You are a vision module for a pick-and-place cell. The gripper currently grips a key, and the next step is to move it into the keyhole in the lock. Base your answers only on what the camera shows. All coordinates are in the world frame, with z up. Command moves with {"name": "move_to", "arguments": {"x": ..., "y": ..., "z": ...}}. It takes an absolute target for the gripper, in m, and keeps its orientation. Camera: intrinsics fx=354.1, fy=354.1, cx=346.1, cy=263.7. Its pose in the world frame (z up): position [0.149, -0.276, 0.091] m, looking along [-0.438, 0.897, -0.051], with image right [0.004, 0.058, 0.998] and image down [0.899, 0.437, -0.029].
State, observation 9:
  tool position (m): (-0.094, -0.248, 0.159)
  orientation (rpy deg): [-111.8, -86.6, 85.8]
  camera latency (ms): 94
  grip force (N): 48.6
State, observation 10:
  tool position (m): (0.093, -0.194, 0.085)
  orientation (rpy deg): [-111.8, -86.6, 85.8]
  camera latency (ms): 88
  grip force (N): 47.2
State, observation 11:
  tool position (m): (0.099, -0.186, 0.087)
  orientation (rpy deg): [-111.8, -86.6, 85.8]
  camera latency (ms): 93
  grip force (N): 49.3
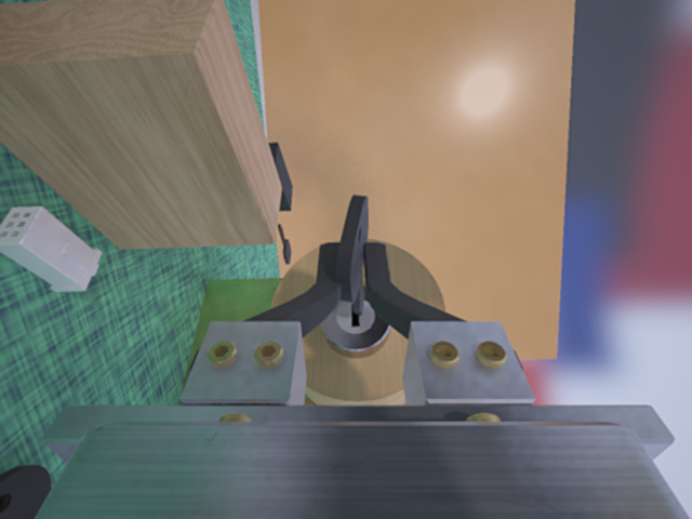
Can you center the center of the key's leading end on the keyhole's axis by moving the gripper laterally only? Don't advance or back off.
{"name": "move_to", "arguments": {"x": 0.100, "y": -0.186, "z": 0.086}}
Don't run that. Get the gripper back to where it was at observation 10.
{"name": "move_to", "arguments": {"x": 0.093, "y": -0.194, "z": 0.085}}
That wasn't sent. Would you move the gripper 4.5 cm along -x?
{"name": "move_to", "arguments": {"x": 0.054, "y": -0.186, "z": 0.087}}
